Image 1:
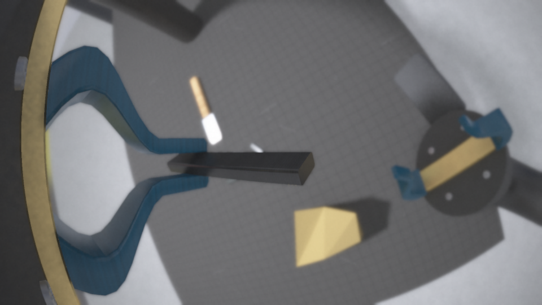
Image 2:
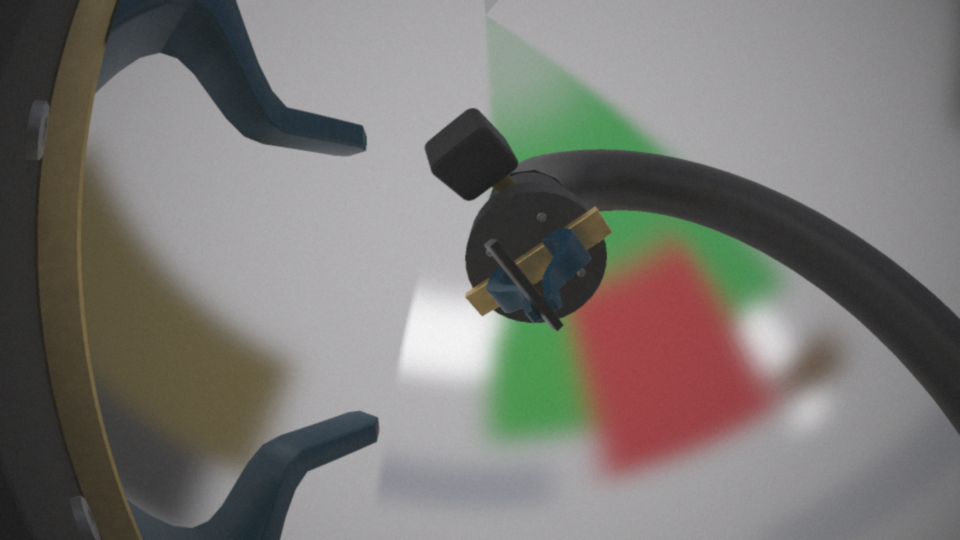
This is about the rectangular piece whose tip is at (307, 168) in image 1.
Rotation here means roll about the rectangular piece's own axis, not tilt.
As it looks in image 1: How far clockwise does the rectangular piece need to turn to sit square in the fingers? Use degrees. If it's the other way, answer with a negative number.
27.1
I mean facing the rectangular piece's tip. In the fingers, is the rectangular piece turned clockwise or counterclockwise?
counterclockwise
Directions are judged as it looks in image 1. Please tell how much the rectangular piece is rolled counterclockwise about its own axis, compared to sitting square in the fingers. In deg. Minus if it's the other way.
27.1
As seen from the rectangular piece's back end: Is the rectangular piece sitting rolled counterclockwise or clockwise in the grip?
clockwise
